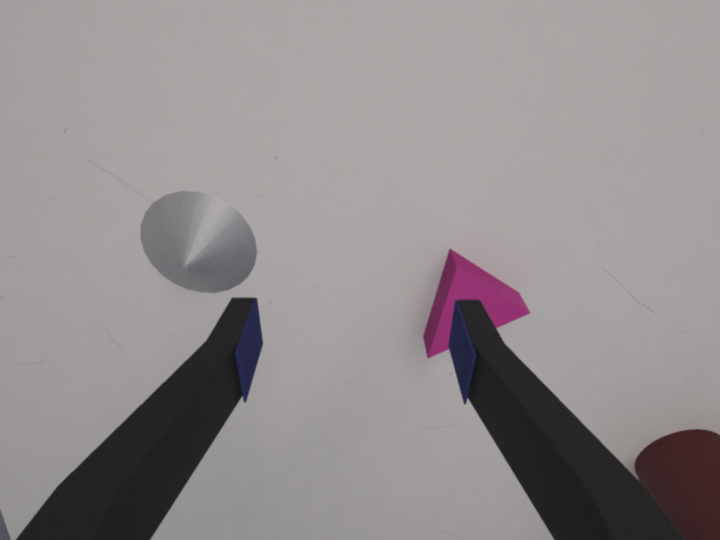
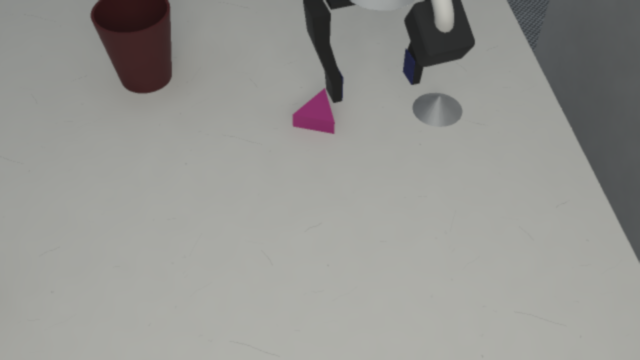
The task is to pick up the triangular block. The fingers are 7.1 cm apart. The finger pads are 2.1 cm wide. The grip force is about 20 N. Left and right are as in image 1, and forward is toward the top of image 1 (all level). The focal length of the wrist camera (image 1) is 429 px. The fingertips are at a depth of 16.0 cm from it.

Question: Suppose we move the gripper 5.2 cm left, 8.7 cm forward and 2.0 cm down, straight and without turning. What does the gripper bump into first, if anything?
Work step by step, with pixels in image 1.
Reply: Path of the gripper's tip: (356, 322) to (186, 55)
Height above the table: 4.5 cm to 2.5 cm
Nothing is in the way.
Answer: Nothing

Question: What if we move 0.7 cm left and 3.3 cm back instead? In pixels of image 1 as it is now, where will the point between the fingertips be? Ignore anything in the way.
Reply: (338, 386)

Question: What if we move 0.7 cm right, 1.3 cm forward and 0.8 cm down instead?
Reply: (376, 281)
